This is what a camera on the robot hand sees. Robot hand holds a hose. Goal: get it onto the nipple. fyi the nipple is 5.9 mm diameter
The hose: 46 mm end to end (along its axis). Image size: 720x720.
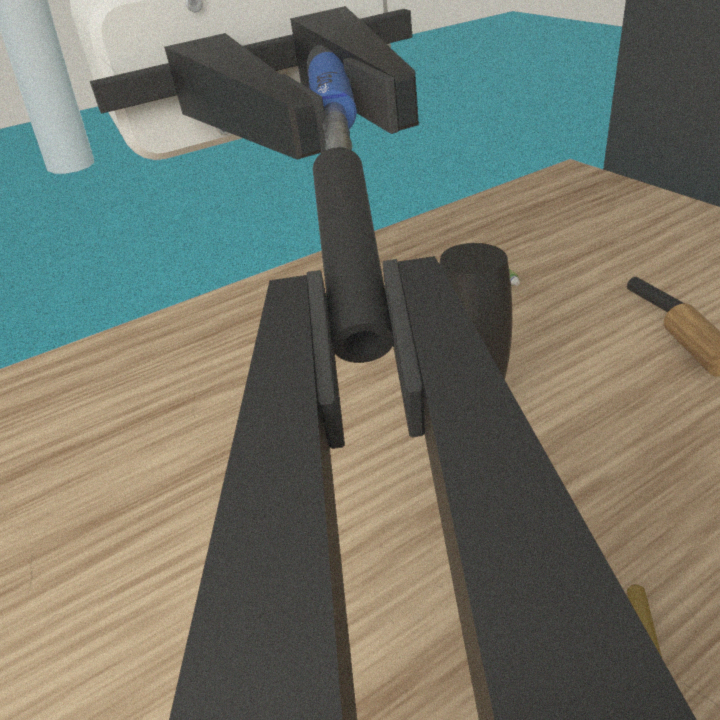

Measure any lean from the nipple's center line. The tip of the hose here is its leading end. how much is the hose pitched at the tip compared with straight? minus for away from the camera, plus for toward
+15.4°
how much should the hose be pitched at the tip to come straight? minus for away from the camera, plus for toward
-15.4°
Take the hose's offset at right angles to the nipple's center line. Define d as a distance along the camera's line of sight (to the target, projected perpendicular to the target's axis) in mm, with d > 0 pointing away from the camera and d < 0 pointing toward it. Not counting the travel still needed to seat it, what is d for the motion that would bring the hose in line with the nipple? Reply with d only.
0.9
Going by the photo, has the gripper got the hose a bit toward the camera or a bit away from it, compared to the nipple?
A bit toward the camera, 0.9 mm.
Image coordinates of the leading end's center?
(337, 167)
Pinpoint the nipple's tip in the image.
(340, 157)
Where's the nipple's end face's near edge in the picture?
(339, 146)
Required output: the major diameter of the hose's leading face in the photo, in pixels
50
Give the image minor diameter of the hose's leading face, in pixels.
41
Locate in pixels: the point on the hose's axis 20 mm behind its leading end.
(347, 234)
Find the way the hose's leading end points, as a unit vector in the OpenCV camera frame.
[-0.11, -0.79, 0.61]
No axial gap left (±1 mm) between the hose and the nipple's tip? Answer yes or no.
no
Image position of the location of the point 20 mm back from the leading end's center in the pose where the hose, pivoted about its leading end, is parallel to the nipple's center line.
(343, 209)
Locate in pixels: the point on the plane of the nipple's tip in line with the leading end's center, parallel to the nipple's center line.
(335, 153)
